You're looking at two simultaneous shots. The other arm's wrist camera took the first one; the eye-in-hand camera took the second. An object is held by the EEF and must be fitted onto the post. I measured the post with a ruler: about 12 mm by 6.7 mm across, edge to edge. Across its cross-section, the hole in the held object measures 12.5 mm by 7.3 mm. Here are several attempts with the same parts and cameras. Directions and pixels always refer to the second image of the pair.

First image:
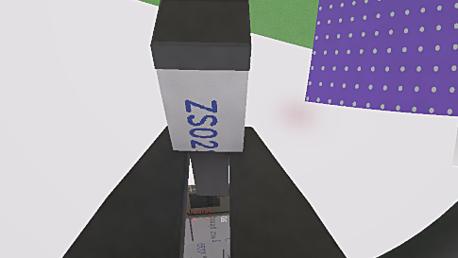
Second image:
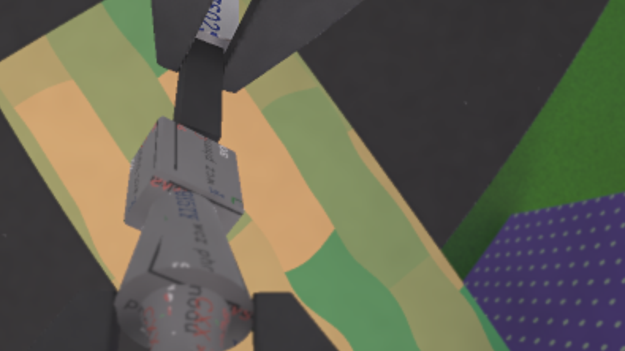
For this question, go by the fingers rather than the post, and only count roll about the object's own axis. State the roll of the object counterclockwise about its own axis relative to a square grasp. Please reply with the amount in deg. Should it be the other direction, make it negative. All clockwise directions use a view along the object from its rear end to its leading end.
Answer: -31
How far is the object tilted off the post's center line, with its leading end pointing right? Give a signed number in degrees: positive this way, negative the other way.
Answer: -3
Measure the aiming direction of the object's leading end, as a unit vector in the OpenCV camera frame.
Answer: [-0.08, -0.39, 0.92]

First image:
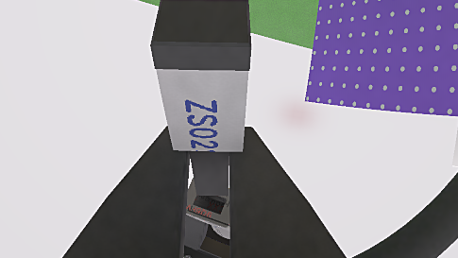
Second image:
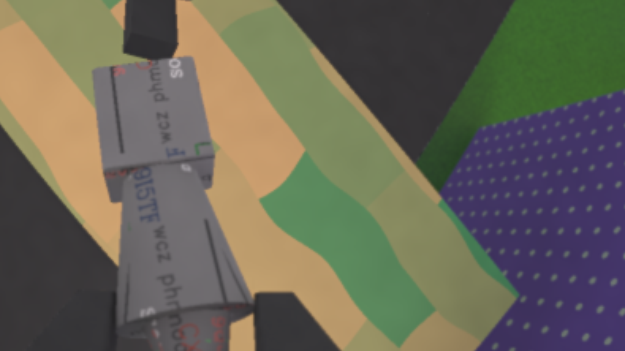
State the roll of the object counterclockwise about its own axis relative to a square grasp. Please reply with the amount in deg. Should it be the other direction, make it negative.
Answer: -2
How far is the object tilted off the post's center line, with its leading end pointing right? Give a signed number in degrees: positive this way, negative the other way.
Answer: -7
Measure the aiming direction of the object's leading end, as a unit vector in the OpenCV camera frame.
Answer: [-0.21, -0.79, 0.58]

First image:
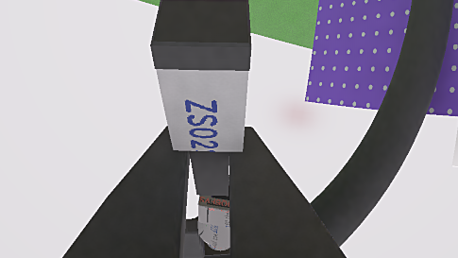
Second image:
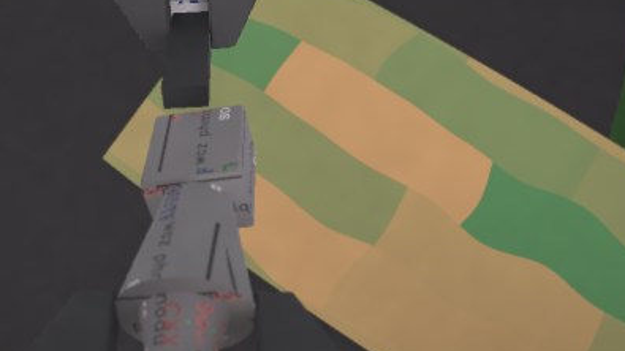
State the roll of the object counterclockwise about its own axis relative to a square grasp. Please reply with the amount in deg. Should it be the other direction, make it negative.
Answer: 13
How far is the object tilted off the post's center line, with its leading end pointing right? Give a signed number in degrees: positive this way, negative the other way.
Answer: 3
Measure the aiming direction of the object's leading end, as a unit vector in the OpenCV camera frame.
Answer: [0.03, -0.51, 0.86]

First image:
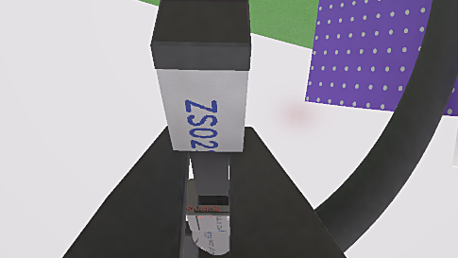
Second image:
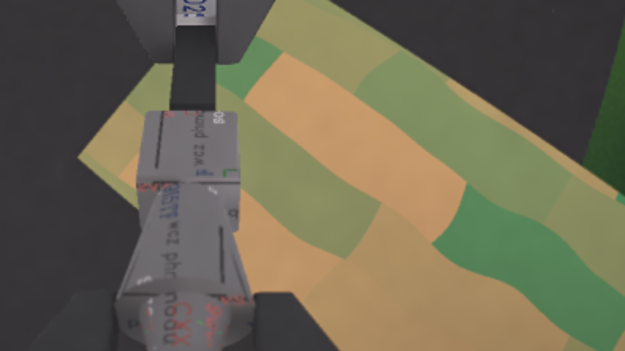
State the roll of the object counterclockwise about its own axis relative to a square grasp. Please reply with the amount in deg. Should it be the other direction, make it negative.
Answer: 0
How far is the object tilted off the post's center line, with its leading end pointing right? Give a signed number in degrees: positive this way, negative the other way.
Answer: 0
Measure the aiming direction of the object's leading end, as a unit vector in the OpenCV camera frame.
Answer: [-0.03, -0.50, 0.86]

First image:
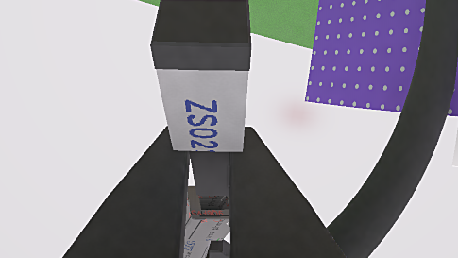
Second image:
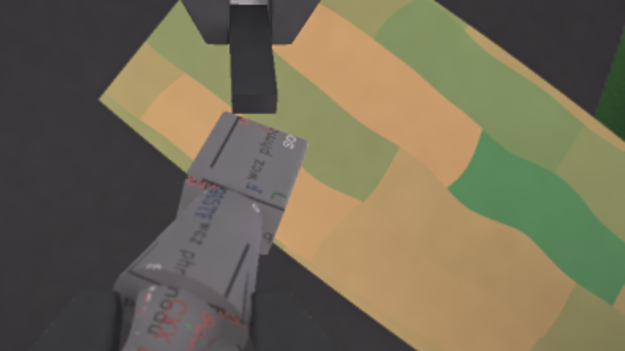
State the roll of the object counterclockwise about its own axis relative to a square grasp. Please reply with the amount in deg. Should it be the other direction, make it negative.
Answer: -12
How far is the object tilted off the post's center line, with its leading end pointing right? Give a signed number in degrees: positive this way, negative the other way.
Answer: 18
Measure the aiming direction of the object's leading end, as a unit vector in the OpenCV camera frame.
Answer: [0.29, -0.44, 0.85]
